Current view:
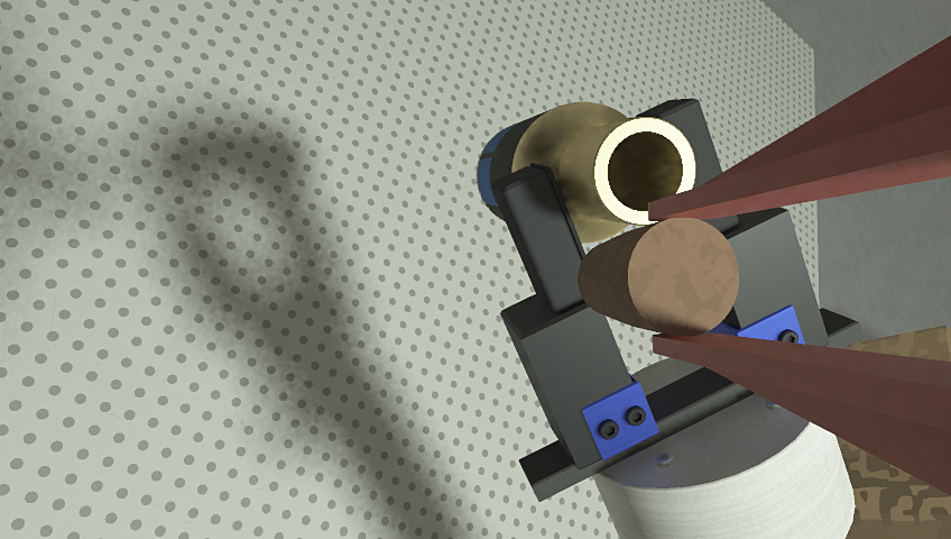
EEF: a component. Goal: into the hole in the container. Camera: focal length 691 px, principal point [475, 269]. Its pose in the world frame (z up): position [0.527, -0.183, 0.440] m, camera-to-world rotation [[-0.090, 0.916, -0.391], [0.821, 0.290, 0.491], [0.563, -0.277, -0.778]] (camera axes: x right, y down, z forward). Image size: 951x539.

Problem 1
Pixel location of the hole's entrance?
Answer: [645, 171]
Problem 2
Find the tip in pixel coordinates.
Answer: [613, 278]
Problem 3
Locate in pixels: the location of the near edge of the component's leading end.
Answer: [578, 273]
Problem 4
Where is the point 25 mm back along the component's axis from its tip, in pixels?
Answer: [674, 277]
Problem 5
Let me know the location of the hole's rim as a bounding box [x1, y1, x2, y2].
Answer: [607, 131, 683, 211]
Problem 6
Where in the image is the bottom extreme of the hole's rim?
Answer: [638, 211]
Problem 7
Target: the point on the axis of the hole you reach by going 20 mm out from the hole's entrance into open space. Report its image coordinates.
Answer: [685, 170]
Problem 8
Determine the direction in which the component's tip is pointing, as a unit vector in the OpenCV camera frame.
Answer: [-0.18, 0.02, 0.98]
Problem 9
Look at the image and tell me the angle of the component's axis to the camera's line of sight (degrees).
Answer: 22°
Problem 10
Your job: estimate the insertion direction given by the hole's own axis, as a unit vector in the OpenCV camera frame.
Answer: [-0.14, -0.13, 0.98]
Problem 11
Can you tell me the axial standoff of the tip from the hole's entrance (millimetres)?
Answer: 22.3 mm
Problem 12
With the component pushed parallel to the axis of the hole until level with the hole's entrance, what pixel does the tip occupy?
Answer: [579, 264]
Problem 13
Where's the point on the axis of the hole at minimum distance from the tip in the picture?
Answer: [690, 170]
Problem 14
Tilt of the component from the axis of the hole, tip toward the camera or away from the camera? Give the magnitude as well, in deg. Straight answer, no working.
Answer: Toward, 1°
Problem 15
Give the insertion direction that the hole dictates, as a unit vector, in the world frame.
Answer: [-0.49, 0.33, -0.81]
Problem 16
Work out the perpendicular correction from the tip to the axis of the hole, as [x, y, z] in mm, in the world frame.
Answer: [-19.8, 5.5, 14.3]
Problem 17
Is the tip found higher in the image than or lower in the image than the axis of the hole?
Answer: Lower
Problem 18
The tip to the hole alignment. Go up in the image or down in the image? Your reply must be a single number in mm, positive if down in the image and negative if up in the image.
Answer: -22.4
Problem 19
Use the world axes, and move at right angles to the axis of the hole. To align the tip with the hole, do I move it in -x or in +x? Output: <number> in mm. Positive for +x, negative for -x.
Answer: -19.8
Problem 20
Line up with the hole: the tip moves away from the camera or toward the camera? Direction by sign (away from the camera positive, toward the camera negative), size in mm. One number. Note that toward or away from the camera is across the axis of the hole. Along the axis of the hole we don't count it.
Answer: +11.0
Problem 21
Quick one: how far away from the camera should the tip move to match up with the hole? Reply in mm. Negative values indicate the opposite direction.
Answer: +11.0
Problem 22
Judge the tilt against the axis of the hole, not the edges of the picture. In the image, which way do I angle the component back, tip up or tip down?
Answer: Tip up
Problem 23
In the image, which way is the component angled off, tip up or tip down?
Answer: Tip down
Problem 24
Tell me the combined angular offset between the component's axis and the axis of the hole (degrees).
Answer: 9°
